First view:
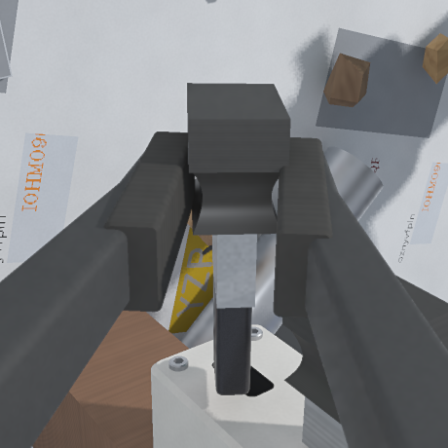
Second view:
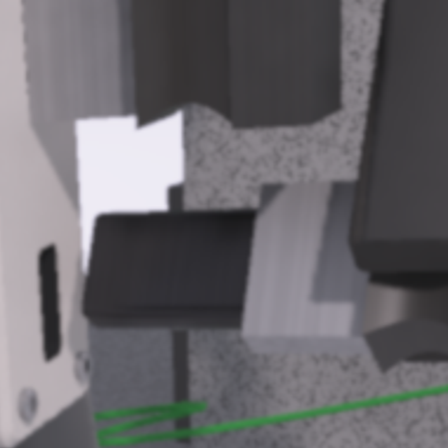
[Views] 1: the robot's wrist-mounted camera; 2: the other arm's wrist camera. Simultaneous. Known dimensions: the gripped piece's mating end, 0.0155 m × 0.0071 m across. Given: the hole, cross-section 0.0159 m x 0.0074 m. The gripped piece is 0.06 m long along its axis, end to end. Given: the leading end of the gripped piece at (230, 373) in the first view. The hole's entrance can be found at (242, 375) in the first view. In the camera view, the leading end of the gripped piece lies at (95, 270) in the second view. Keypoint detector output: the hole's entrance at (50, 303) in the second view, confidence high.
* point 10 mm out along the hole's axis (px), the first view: (243, 336)
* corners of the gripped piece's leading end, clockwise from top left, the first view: (213, 354), (243, 353), (249, 394), (216, 396)
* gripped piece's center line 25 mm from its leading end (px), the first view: (232, 269)
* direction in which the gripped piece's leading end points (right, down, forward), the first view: [-0.04, 0.92, 0.39]
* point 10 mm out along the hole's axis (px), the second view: (120, 303)
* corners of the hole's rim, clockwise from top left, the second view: (36, 250), (56, 240), (63, 353), (43, 365)
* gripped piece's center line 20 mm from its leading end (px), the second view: (239, 268)
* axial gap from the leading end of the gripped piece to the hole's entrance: 4.6 mm
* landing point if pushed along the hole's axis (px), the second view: (63, 271)
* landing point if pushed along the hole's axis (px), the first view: (230, 391)
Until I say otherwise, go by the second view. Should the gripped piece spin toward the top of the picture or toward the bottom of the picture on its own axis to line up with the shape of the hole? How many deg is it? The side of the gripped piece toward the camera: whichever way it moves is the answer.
down, 31.8°
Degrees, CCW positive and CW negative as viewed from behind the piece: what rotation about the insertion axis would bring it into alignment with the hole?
31.8°
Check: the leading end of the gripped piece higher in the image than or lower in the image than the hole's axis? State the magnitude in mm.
higher, 4.4 mm
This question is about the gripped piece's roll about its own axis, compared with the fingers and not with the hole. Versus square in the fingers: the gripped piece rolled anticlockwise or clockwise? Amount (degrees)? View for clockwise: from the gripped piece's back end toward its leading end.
anticlockwise, 7.8°
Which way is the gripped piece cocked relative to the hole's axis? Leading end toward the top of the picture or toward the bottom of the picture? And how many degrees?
0.0°
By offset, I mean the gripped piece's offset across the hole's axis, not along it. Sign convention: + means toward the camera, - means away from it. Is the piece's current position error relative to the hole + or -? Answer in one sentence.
The error is -.
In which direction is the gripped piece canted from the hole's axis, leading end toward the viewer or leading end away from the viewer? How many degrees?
0.0°
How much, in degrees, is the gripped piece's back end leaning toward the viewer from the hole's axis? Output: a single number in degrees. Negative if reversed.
0.0
